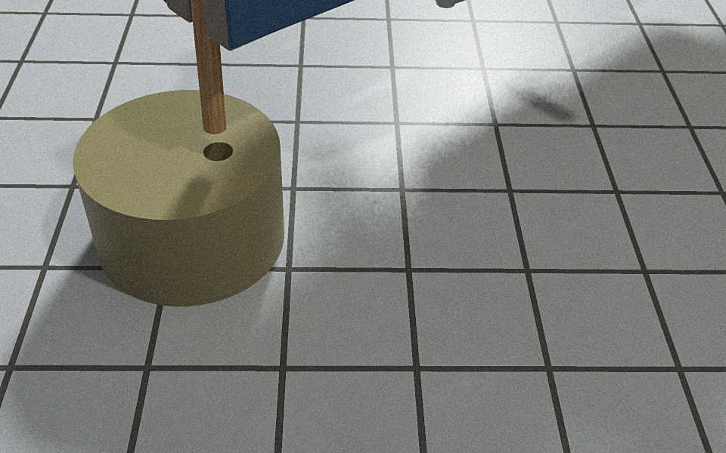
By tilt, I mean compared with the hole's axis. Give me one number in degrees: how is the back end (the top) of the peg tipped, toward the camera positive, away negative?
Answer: -2°

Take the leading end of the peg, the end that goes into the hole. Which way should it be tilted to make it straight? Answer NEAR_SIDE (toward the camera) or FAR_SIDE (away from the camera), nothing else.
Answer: FAR_SIDE

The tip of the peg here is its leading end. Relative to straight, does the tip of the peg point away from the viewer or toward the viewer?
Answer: toward
